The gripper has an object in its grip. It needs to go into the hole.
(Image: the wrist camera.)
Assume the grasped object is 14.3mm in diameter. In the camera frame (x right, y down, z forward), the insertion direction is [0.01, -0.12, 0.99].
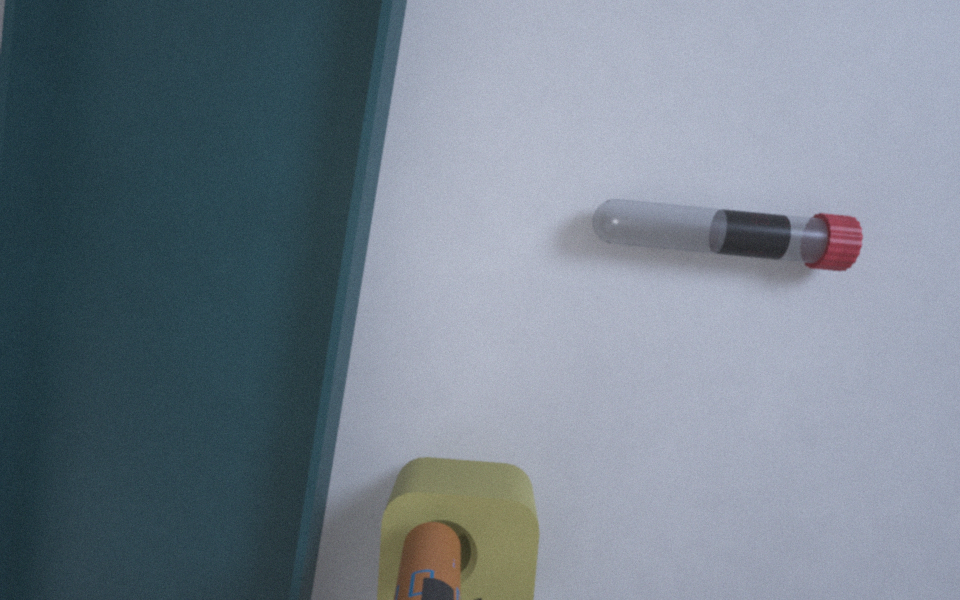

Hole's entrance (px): [440, 554]
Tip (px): [431, 548]
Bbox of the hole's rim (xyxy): [410, 526, 470, 583]
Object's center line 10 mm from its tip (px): [429, 571]
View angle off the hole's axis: 30°
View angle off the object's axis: 30°
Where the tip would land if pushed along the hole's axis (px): [433, 537]
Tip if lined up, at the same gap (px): [438, 566]
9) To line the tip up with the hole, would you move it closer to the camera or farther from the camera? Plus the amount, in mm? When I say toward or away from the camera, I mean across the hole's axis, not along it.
4.5 mm farther
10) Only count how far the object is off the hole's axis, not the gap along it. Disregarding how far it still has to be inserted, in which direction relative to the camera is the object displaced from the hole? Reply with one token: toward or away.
toward
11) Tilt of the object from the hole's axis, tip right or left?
Left
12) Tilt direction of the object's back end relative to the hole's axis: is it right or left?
Right
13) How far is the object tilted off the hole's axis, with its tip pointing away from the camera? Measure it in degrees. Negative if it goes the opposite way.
-1
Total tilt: 3°
